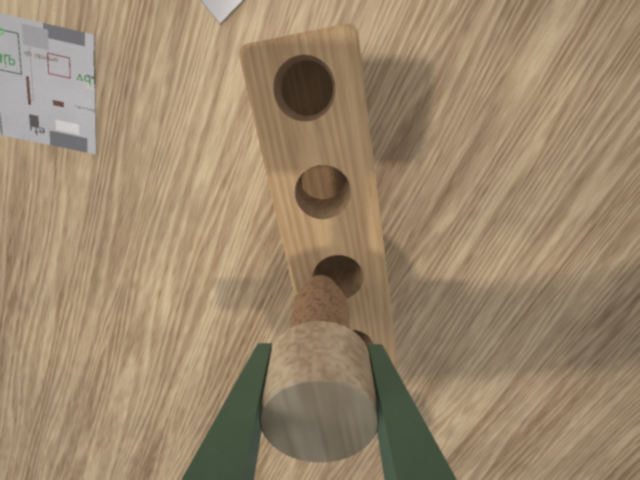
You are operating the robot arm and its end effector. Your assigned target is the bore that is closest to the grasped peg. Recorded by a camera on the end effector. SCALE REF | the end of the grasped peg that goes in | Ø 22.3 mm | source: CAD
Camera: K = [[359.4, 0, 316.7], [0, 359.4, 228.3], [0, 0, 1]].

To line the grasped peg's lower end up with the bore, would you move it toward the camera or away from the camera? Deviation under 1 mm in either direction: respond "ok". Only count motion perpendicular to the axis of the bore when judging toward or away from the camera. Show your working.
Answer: Tip at (320, 288), bore at (337, 278)
Gap along the axis ≈ 2.6 mm
Pushed straight in, it lands at (320, 285)
Its miss has a component of 6.7 px away from the camera
Scale that way ≈ 1.97 px/mm
Offset = 6.7 / 1.97 = 3.4 mm
So: toward
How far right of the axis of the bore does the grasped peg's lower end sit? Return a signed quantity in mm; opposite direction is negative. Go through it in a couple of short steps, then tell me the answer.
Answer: Tip at (320, 288), bore at (337, 278)
Gap along the axis ≈ 2.6 mm
Pushed straight in, it lands at (320, 285)
Its miss has a component of 17.4 px left
Scale that way ≈ 2.26 px/mm
Offset = 17.4 / 2.26 = 7.7 mm
So: -7.7
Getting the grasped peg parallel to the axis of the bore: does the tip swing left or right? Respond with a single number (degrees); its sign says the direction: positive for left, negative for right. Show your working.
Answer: Tip at (320, 288)
50 mm back along its center line: (319, 377)
If it were straight, that would be at (320, 372)
The difference has a component of 1.3 px left
At about 3.22 px/mm, that's 1.3 / 3.22 = 0.4 mm
Its rear end leans asin(0.4 / 50) = 0° that way
So: 0
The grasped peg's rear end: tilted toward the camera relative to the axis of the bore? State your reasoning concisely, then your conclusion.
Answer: If it were straight, the grasped peg would be seen about 31° from end-on
It's seen about 33° from end-on
Its rear end leans 33 - 31 = 2° away from the camera, so its tip points toward the camera
So: no
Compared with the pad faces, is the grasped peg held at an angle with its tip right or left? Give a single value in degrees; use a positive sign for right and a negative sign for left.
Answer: 0
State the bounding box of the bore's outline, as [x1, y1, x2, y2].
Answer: [312, 254, 363, 300]
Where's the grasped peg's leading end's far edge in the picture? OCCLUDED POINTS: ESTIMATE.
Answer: (321, 301)
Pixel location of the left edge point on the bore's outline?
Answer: (312, 279)
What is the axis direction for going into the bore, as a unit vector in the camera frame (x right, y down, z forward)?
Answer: [0.01, -0.37, 0.93]
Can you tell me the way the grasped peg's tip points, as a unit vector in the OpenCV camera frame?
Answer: [0.02, -0.40, 0.92]
